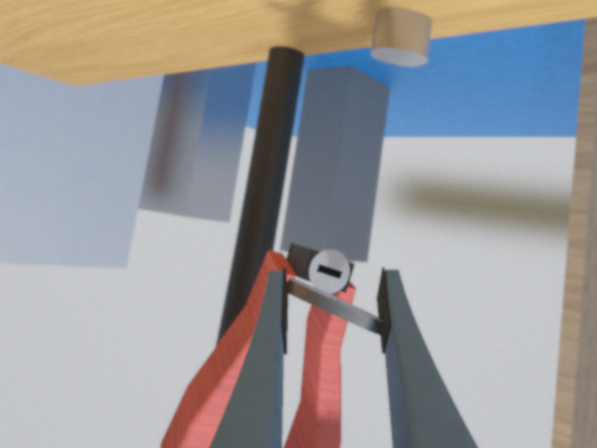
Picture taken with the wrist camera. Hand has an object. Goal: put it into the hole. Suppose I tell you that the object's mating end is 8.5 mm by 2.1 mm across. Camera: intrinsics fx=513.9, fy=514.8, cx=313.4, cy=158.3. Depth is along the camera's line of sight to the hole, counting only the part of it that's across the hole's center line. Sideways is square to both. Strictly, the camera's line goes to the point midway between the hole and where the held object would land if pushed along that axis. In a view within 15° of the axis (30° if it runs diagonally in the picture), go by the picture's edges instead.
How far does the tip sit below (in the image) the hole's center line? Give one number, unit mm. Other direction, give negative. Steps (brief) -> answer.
Tip at (328, 297), hole at (329, 271)
Gap along the axis ≈ 5.1 mm
Pushed straight in, it lands at (323, 294)
Its miss has a component of 23.2 px down in the image
Scale that way ≈ 3.08 px/mm
Offset = 23.2 / 3.08 = 7.5 mm
Answer: 7.5
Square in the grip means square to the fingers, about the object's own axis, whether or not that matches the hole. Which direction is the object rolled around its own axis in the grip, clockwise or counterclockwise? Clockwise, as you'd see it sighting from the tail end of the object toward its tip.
clockwise
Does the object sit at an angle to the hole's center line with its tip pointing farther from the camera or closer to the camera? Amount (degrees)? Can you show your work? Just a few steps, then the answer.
If it were straight, the object would be seen about 25° from end-on
It's seen about 4° from end-on
Its tail end leans 25 - 4 = 21° closer to the camera, so its tip points farther from the camera
Answer: farther, 21°
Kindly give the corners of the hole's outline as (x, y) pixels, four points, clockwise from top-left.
(318, 263), (342, 271), (340, 279), (316, 271)
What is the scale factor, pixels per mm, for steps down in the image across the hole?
3.1
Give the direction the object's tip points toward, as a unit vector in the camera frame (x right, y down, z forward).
[0.00, 0.20, 0.98]
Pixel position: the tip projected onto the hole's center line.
(335, 273)
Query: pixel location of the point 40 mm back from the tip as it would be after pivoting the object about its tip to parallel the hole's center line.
(389, 327)
